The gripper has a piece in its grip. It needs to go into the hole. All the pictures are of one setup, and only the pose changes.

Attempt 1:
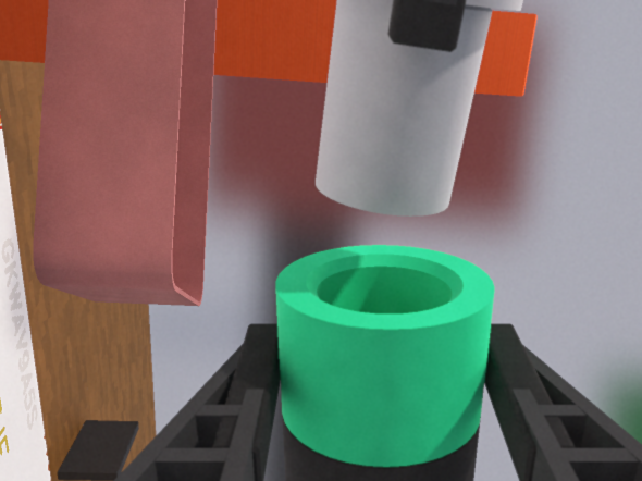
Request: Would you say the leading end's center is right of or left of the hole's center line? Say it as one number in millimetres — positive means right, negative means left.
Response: -0.7

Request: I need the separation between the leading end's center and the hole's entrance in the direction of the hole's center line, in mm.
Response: 13.4

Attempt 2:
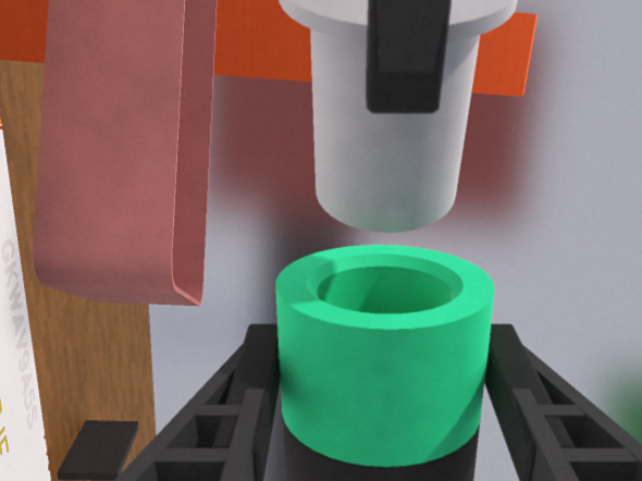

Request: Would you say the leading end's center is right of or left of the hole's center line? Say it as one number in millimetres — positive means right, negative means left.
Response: -0.2

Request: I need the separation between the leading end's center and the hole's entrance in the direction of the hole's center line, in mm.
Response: 14.7

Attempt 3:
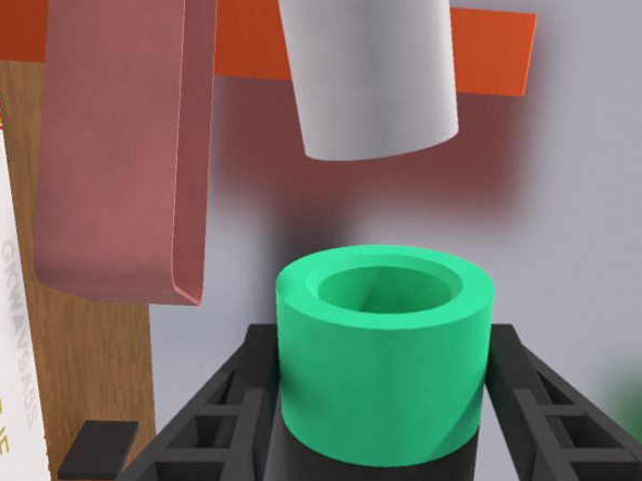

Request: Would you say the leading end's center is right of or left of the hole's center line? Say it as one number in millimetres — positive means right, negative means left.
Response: -1.1

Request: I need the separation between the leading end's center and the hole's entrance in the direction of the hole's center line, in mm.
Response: 23.6

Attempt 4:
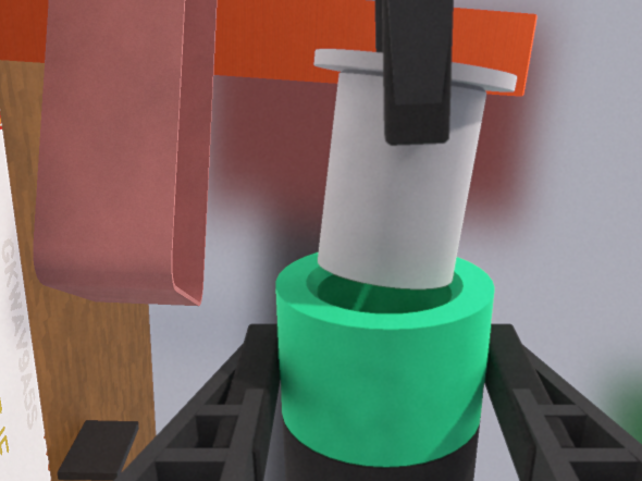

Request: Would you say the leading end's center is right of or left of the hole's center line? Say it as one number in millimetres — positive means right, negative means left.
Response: 0.0

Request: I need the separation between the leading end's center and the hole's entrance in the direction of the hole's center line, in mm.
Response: 2.1

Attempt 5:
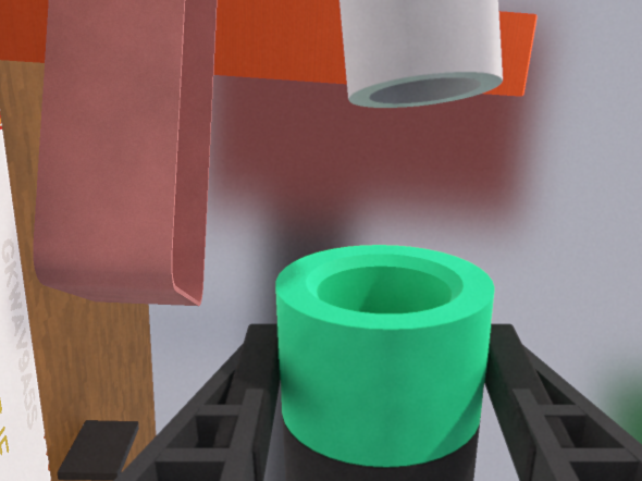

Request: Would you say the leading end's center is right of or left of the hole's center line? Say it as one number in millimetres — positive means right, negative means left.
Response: 5.1

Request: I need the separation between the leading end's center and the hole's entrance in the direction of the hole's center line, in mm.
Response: 29.8

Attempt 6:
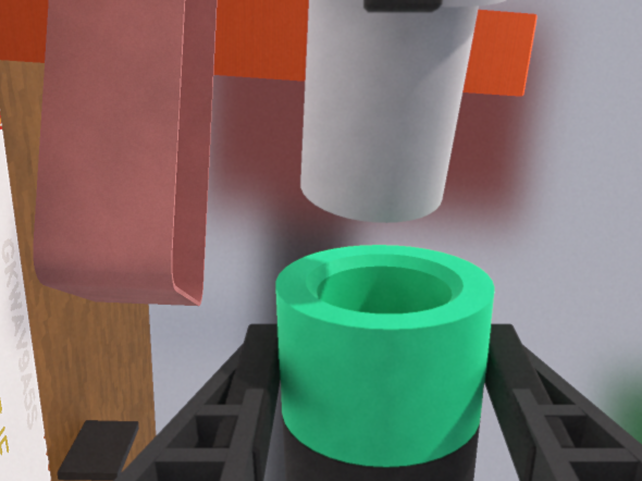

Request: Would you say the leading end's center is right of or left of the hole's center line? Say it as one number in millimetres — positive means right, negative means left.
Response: -2.4

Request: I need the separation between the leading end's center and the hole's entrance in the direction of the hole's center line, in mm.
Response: 15.3

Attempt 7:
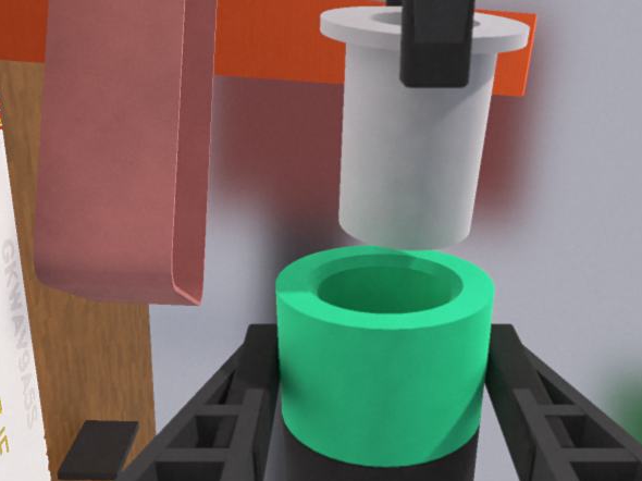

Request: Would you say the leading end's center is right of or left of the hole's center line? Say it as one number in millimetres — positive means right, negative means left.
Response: 3.0

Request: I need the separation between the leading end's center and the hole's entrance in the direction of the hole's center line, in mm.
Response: 7.9

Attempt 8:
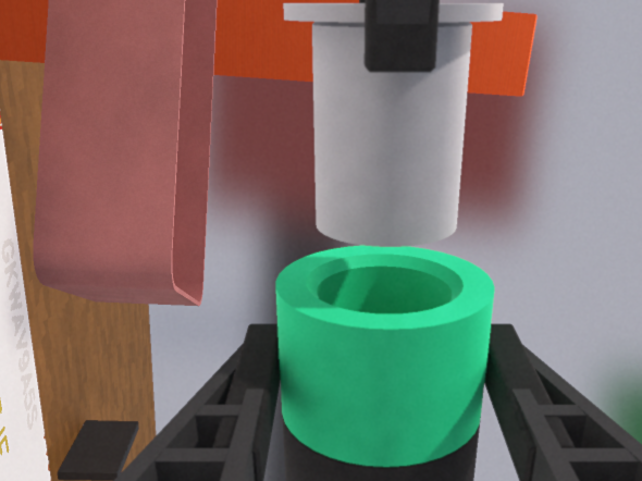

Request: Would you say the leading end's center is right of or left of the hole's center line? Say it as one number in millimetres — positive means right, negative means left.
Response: 0.0

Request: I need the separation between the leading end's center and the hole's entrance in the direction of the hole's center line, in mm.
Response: 9.8
